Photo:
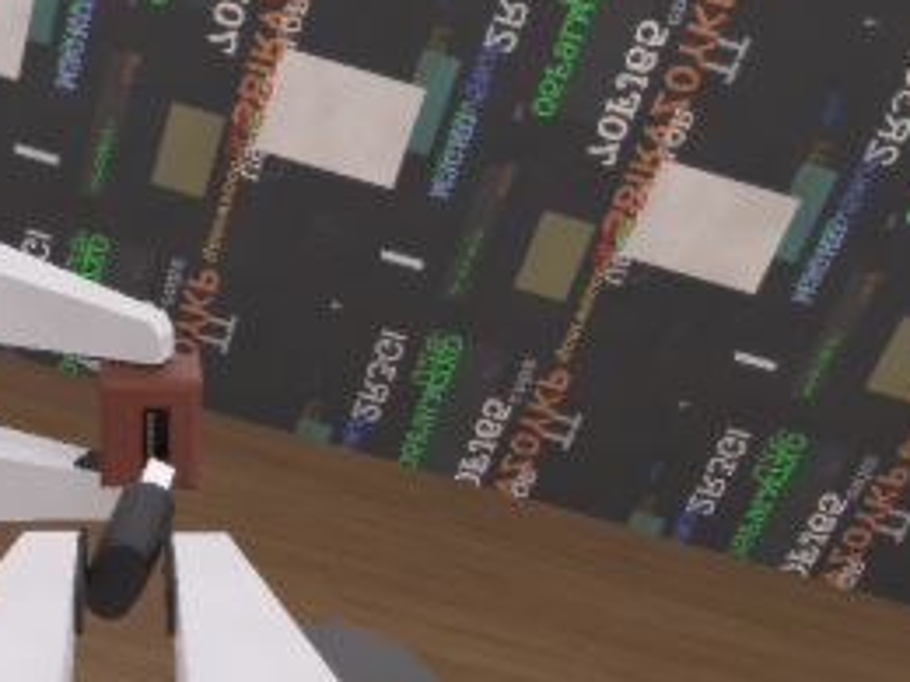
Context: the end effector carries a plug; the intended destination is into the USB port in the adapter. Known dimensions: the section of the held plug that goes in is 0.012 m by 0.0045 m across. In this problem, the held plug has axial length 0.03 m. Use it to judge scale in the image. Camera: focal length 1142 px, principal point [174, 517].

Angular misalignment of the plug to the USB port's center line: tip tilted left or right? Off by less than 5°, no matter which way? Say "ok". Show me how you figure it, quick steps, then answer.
Tip at [149, 493]
30 mm back along its center line: [115, 582]
If it were straight, that would be at [152, 585]
The difference has a component of 36.3 px left
At about 7.16 px/mm, that's 36.3 / 7.16 = 5.1 mm
Its tail end leans asin(5.1 / 30) = 10° that way, so its tip points right
Answer: right
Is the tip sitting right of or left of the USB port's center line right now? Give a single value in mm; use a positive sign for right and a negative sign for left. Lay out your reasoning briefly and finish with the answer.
Tip at [149, 493], USB port at [155, 439]
Gap along the axis ≈ 24.3 mm
Pushed straight in, it lands at [147, 436]
Its miss has a component of 8.3 px left
Scale that way ≈ 5.48 px/mm
Offset = 8.3 / 5.48 = 1.5 mm
Answer: -1.5
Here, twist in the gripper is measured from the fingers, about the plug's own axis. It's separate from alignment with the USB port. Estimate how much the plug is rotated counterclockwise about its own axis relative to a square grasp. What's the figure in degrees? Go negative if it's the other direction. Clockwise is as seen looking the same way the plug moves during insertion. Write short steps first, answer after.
Across its tip, its midline runs from [136, 488] to [161, 499]
Square in the fingers, that would run from [135, 492] to [162, 494]
So it's rolled about 21° clockwise
Answer: -21
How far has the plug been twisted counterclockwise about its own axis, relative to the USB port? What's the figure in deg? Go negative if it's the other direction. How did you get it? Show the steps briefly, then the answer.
Across its tip, its midline runs from [136, 488] to [161, 499]
Matched to the USB port, that would run from [135, 492] to [162, 494]
So it's rolled about 21° clockwise
Answer: -21
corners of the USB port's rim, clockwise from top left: [142, 406], [170, 407], [168, 470], [141, 470]
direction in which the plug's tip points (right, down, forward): [0.14, -0.43, 0.89]
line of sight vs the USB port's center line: 23°
